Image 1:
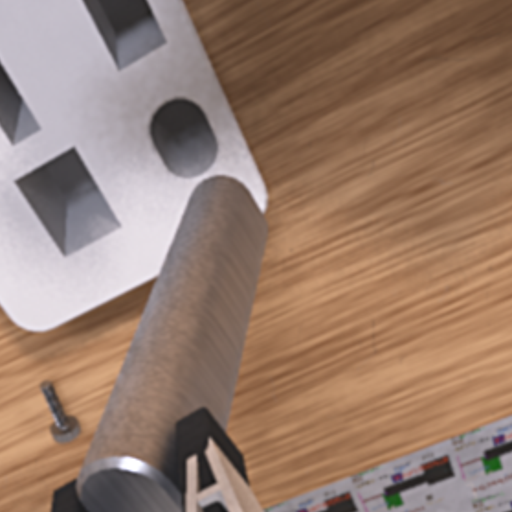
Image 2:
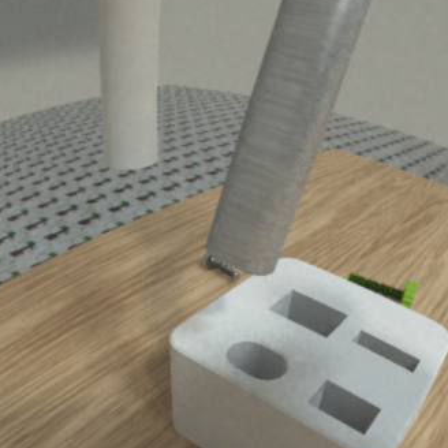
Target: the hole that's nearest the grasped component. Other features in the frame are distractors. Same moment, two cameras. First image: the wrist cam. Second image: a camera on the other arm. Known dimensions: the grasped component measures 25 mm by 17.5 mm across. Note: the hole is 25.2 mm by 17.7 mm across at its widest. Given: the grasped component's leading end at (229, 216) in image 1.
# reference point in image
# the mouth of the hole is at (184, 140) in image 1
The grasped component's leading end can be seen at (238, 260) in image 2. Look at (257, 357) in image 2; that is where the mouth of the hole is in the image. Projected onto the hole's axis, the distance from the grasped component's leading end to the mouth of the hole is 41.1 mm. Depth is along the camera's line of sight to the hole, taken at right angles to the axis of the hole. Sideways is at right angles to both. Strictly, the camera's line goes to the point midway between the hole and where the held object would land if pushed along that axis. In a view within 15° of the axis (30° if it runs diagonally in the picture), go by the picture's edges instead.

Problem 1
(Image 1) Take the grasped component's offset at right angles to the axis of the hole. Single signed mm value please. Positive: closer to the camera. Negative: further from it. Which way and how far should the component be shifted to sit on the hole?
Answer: 8

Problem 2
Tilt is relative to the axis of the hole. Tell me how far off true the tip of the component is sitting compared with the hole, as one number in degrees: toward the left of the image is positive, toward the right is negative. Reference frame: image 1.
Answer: -16°

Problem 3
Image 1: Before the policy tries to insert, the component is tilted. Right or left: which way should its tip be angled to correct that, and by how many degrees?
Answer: Left, 16 degrees

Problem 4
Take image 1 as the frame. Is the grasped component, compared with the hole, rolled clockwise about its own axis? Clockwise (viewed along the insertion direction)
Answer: No

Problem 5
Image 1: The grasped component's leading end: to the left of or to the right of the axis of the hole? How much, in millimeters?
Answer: Right, 6 mm

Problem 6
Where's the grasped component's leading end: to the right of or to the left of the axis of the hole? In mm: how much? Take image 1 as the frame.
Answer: Right, 6 mm

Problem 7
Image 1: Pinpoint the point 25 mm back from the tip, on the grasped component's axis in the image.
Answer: (215, 262)

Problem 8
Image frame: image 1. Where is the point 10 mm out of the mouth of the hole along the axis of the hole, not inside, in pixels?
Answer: (187, 152)

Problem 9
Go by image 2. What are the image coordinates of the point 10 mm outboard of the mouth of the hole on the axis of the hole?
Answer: (259, 337)

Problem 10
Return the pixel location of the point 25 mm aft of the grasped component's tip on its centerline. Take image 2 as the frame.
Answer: (261, 191)

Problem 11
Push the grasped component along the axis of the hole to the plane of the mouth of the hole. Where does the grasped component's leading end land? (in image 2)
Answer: (231, 353)

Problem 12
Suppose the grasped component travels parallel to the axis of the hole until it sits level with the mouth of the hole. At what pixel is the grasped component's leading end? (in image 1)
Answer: (210, 159)

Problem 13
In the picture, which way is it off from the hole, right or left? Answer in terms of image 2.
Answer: left

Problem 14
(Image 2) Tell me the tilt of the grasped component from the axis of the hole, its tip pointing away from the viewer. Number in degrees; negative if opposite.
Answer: -10

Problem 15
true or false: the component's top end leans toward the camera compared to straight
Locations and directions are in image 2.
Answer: false
